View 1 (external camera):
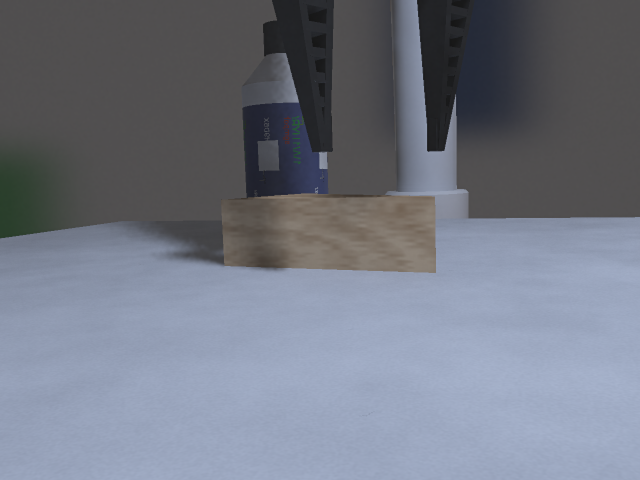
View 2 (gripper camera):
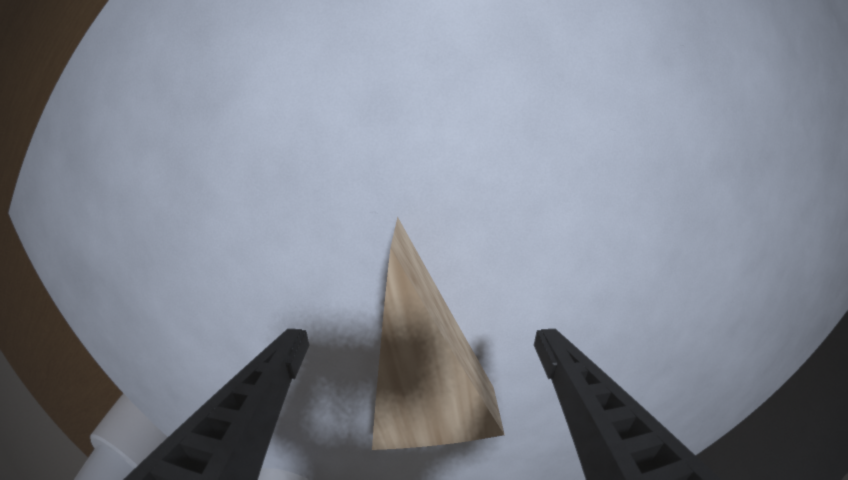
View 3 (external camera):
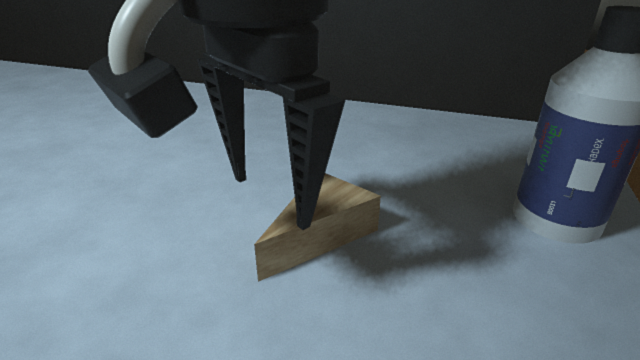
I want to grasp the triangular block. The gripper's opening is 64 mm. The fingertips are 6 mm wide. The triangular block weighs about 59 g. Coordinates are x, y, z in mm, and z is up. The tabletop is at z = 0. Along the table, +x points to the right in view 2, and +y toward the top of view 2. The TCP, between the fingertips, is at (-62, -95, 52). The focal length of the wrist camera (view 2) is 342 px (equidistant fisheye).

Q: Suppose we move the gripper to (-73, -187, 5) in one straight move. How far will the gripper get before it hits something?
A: About 54 mm

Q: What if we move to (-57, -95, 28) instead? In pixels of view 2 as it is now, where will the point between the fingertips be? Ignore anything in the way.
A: (436, 297)

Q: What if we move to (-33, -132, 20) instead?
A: (490, 362)
